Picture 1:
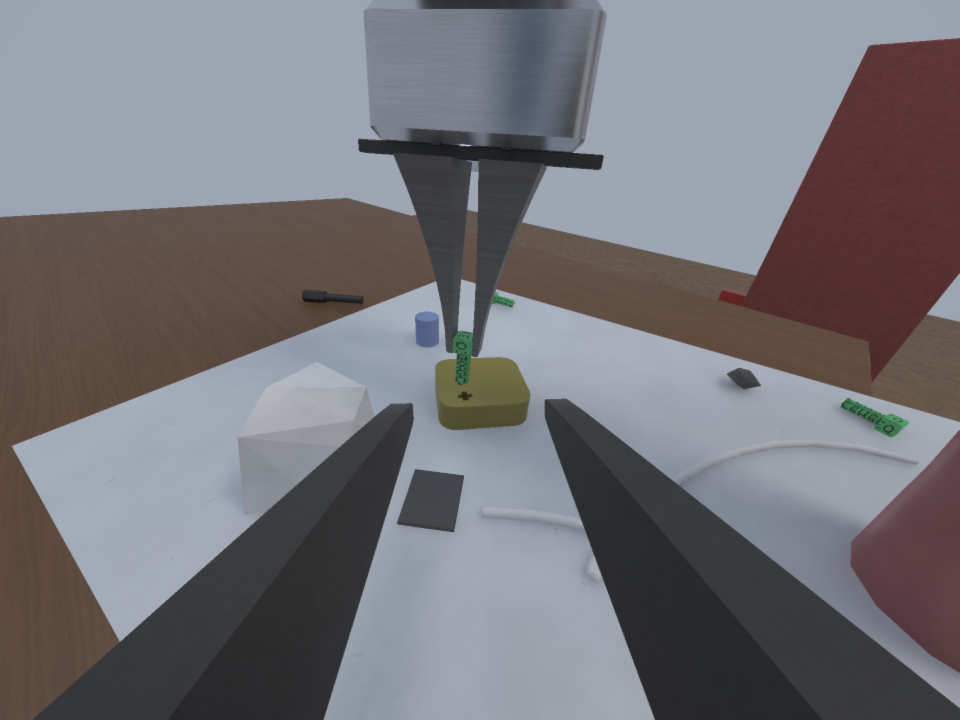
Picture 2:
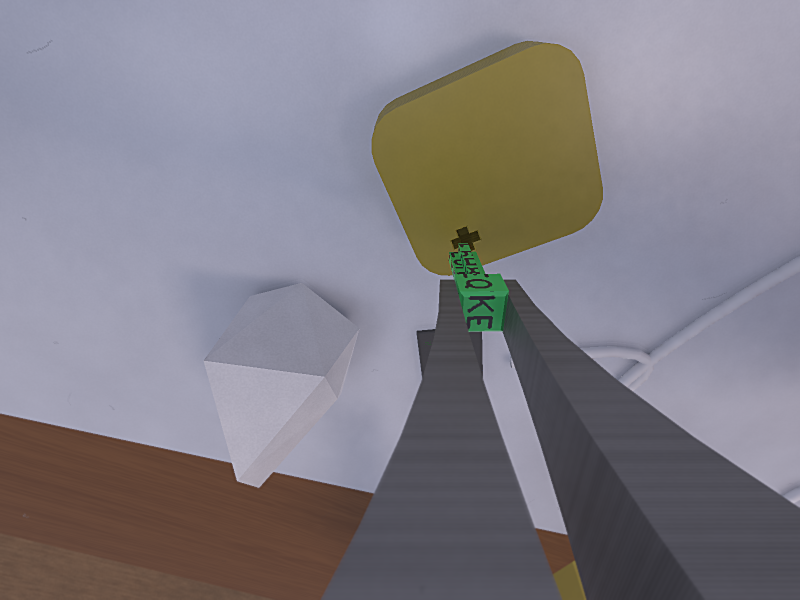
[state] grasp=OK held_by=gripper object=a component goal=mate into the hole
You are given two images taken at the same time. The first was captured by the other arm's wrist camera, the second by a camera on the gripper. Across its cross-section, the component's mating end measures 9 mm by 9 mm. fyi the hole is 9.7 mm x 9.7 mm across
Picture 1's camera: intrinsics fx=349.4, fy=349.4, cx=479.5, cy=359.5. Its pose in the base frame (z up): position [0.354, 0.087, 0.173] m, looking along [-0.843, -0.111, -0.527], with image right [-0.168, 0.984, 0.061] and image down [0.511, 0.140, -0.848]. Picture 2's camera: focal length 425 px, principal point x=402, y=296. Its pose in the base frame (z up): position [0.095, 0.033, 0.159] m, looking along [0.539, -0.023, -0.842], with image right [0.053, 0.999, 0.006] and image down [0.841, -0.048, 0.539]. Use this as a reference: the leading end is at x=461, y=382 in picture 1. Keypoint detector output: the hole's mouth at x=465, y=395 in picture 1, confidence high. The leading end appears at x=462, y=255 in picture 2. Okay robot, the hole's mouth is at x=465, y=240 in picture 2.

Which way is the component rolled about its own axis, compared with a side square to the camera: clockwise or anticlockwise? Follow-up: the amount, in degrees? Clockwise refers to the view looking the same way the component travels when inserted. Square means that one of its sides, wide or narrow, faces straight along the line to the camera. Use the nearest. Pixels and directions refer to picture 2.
21° clockwise

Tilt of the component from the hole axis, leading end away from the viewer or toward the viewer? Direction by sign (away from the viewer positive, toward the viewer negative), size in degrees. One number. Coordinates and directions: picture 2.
2

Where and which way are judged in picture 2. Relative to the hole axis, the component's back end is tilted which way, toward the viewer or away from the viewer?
Toward

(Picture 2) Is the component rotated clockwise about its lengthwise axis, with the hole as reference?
Yes

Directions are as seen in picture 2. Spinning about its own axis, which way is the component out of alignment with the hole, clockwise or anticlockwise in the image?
It's out clockwise.

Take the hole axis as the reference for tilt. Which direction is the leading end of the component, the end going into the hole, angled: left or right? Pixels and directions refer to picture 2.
left
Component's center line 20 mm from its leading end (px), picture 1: x=463, y=357
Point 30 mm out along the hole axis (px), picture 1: x=466, y=359
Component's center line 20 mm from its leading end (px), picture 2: x=472, y=284
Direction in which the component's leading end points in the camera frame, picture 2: [-0.03, -0.50, 0.86]
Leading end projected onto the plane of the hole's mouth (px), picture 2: x=458, y=241
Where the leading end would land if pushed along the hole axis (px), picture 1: x=461, y=395
